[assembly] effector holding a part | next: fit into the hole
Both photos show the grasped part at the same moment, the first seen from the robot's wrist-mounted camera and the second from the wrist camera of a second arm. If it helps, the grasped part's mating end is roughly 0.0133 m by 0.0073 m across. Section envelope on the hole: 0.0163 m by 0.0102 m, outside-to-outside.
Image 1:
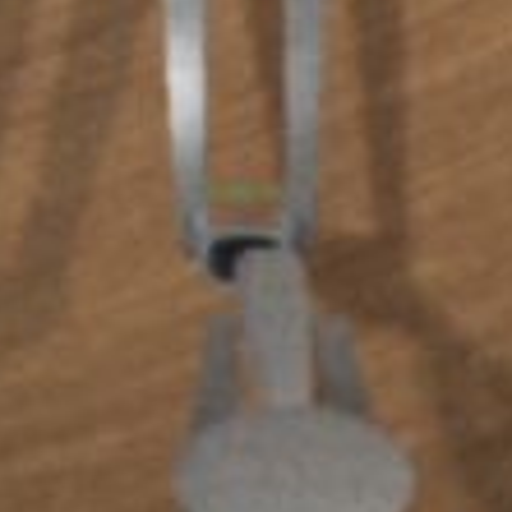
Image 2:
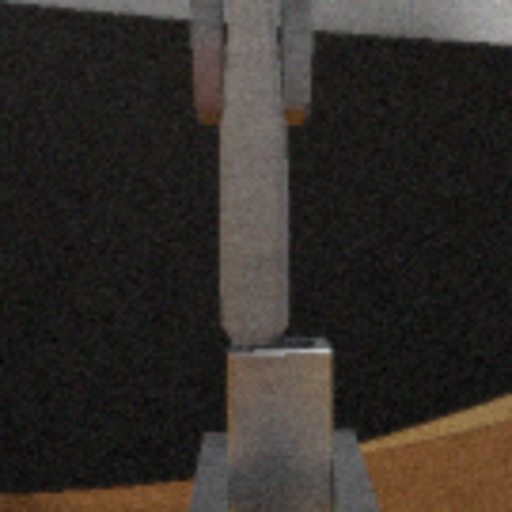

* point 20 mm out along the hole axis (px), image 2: (278, 246)
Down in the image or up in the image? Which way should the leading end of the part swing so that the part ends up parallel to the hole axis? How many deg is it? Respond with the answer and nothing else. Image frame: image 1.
0°
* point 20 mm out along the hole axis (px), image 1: (246, 283)
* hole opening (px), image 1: (245, 258)
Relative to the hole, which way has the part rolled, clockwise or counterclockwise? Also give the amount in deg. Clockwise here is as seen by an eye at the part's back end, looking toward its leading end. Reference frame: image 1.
0°
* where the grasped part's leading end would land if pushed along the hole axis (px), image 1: (268, 261)
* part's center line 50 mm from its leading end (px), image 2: (252, 96)
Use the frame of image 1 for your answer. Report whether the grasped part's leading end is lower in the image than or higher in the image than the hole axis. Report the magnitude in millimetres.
lower, 0.6 mm
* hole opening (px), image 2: (279, 344)
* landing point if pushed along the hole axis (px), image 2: (255, 344)
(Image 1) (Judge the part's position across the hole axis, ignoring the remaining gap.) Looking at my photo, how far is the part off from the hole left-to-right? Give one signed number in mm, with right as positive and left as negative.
+4.7 mm
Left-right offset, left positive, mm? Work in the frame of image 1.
-4.7 mm
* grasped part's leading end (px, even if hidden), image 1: (268, 261)
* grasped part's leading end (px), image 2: (255, 343)
